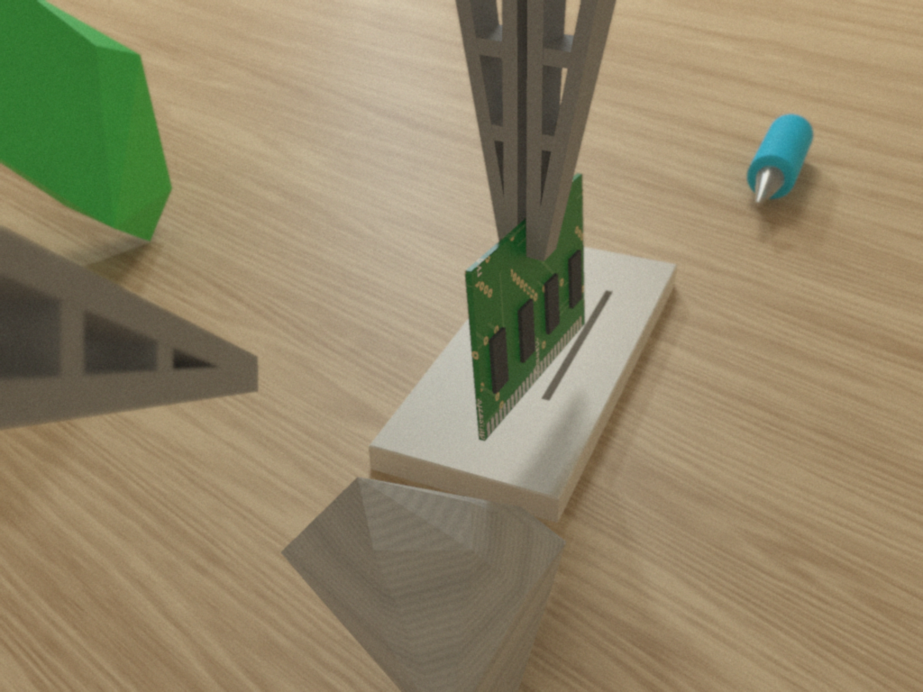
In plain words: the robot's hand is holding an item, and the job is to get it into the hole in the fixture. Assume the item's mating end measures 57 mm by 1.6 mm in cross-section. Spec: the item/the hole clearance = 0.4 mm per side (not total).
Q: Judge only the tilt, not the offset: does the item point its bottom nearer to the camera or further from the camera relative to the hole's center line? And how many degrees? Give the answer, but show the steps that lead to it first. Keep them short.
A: If it were straight, the item would be seen about 54° from end-on
It's seen about 58° from end-on
Its top leans 58 - 54 = 4° further from the camera, so its bottom points nearer to the camera
=> nearer, 4°
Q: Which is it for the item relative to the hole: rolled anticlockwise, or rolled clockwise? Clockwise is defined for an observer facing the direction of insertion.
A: clockwise
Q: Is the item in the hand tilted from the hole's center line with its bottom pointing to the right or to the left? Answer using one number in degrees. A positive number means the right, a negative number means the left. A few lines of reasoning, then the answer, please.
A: Bottom at (536, 377)
30 mm back along its center line: (531, 267)
If it were straight, that would be at (540, 271)
The difference has a component of 9.1 px to the left
At about 4.4 px/mm, that's 9.1 / 4.4 = 2.1 mm
Its top leans asin(2.1 / 30) = 4° that way, so its bottom points to the right
=> +4
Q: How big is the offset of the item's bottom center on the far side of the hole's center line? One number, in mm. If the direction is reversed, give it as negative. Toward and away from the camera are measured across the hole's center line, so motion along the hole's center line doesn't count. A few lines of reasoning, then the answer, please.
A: Bottom at (536, 377), hole at (579, 341)
Gap along the axis ≈ 12.0 mm
Pushed straight in, it lands at (535, 415)
Its miss has a component of 76.9 px nearer to the camera
Scale that way ≈ 2.24 px/mm
Offset = 76.9 / 2.24 = 34.3 mm
=> -34.3
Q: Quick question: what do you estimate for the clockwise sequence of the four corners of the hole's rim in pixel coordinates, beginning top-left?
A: (605, 290), (613, 291), (549, 400), (541, 398)
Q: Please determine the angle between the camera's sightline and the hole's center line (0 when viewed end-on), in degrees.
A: 56°
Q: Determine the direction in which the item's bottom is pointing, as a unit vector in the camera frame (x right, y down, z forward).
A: [0.08, 0.86, 0.51]
